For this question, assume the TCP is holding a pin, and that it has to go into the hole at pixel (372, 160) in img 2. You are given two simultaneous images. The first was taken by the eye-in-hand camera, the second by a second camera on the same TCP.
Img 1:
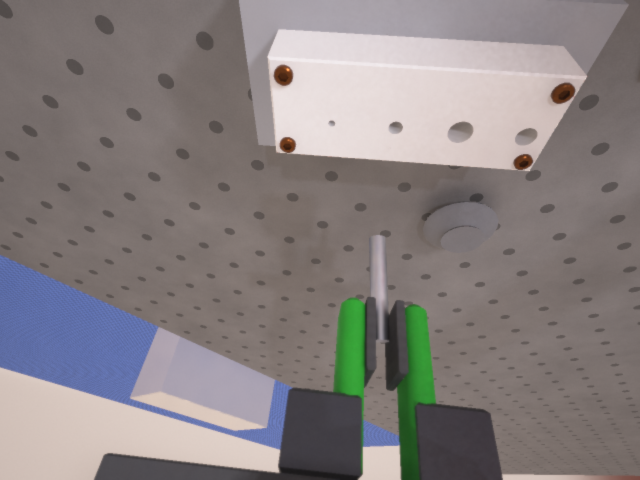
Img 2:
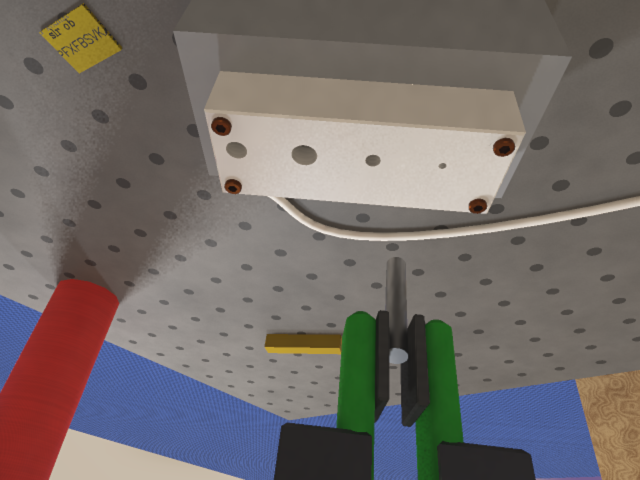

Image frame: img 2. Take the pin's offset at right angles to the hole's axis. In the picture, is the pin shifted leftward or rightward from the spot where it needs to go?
It's shifted rightward.
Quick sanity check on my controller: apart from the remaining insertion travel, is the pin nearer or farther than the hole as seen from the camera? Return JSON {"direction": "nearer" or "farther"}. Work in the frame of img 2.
{"direction": "nearer"}
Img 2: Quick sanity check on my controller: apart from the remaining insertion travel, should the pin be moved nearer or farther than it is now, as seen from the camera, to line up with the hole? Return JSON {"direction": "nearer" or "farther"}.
{"direction": "farther"}
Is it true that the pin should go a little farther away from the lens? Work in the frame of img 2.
Yes
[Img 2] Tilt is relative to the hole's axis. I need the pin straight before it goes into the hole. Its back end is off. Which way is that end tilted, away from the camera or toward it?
Toward the camera.
